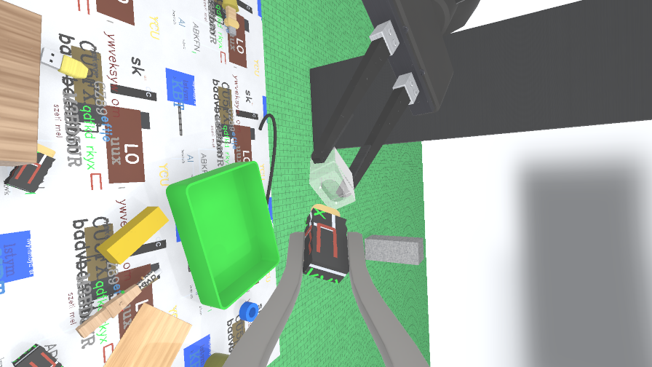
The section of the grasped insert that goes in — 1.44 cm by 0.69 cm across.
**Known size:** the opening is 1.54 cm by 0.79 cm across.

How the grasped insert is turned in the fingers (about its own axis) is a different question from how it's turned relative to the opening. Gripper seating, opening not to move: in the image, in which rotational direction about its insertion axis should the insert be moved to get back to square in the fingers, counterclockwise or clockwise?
Counterclockwise

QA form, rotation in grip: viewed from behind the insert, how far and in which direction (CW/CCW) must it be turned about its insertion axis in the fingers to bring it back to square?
26° CCW

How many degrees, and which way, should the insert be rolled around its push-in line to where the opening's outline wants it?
34° clockwise.

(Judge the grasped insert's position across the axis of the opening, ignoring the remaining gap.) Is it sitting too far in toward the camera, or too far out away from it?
Too far out away from it

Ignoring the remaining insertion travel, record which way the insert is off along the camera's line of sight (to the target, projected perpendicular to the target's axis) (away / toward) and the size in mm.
Away, 2.0 mm

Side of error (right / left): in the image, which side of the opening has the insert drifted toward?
Left

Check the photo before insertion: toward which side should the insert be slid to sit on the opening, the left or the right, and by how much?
The right, 3.7 mm

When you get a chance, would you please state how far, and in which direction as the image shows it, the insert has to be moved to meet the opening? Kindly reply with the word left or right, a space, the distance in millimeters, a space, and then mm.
right 3.7 mm
